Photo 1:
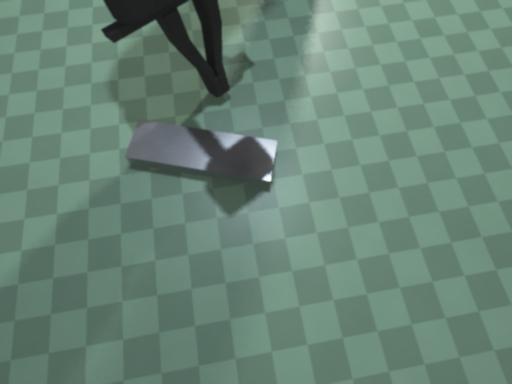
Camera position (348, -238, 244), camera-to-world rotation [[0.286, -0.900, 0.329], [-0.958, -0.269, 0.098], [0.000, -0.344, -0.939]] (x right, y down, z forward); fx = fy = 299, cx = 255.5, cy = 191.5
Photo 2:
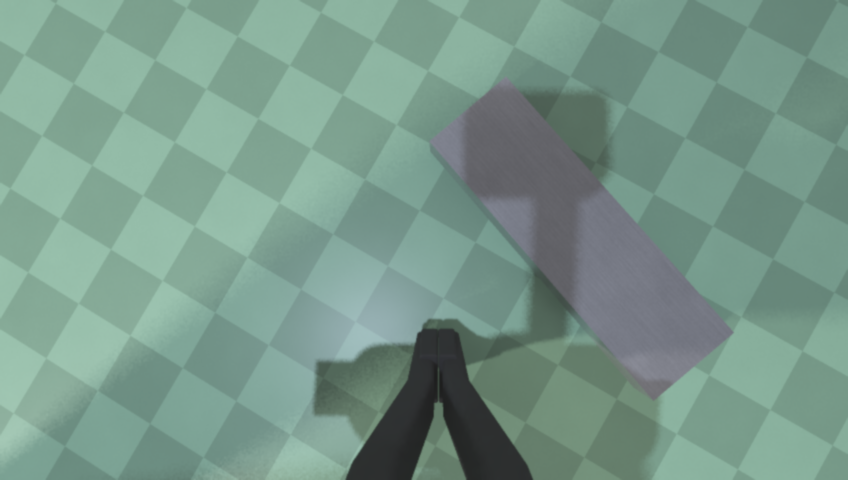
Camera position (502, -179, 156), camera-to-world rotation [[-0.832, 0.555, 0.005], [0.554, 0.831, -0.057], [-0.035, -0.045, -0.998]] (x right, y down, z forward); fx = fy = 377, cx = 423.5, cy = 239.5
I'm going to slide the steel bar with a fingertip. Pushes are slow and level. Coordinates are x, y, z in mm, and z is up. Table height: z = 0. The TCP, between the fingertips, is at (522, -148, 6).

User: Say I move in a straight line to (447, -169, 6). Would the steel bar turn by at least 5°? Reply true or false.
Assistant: true
